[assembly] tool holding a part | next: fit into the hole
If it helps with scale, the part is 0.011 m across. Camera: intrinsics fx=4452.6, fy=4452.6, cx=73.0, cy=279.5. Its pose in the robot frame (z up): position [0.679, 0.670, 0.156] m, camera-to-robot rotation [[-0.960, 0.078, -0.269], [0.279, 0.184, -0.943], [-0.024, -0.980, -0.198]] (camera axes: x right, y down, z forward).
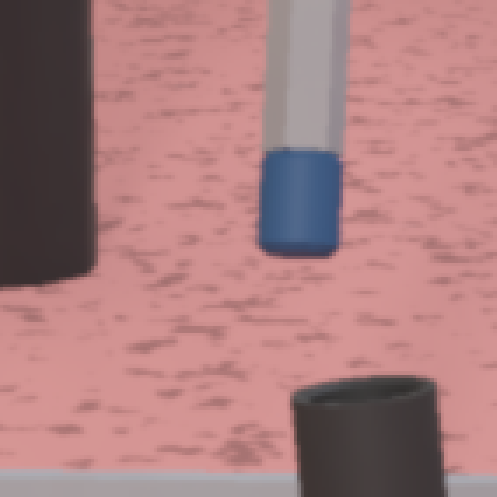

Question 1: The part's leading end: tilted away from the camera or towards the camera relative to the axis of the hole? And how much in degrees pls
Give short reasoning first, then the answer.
If it were straight, the part would be seen about 81° from end-on
It's seen about 97° from end-on
Its back end leans 97 - 81 = 16° away from the camera, so its leading end points towards the camera
Answer: 16° towards
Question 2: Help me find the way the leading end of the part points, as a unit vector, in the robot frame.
[0.16, 0.28, -0.95]
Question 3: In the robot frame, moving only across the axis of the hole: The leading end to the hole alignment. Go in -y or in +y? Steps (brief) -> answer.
Move right ≈ 6.9 mm, along [-0.95, 0.31, 0.08]
Move away from the camera ≈ -1.3 mm, along [-0.32, -0.95, -0.04]
y: 6.9 × 0.31 + -1.3 × -0.95 = 3.4 mm
Answer: +y
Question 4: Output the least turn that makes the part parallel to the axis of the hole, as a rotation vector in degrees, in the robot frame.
[-13, 13, 2]
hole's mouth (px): (363, 389)
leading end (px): (298, 254)
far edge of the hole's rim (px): (362, 379)
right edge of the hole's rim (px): (420, 384)
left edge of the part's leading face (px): (264, 253)
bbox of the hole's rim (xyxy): [306, 377, 420, 401]
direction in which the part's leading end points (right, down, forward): [-0.05, 0.99, -0.12]
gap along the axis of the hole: 18.5 mm
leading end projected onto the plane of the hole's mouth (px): (311, 392)
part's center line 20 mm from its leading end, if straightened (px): (283, 104)
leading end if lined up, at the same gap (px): (350, 251)
